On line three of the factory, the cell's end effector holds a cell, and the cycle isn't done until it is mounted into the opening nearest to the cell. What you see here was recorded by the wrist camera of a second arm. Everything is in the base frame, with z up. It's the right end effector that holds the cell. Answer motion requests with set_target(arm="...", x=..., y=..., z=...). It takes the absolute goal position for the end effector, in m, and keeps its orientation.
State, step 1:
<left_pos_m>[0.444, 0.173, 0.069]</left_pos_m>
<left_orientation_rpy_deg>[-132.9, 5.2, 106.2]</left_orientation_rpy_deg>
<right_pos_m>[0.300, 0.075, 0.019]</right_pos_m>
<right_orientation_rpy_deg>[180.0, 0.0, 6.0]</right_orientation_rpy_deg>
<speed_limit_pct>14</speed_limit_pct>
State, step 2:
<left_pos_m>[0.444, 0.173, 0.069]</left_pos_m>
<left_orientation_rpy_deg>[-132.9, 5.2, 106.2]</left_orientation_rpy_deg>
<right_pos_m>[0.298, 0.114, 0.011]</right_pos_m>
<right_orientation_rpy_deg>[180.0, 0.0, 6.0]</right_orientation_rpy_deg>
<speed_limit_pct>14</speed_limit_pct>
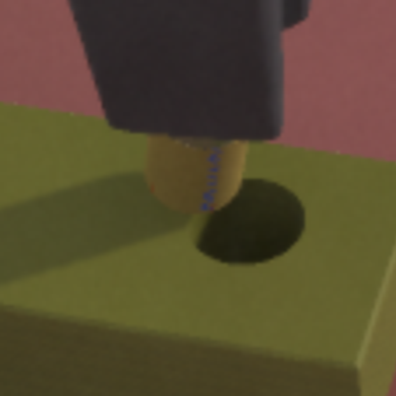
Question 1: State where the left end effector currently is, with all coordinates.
[0.444, 0.173, 0.069]

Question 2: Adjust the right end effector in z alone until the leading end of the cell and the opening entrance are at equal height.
set_target(arm="right", x=0.298, y=0.114, z=0.008)

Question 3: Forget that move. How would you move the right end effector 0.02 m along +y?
set_target(arm="right", x=0.298, y=0.134, z=0.011)
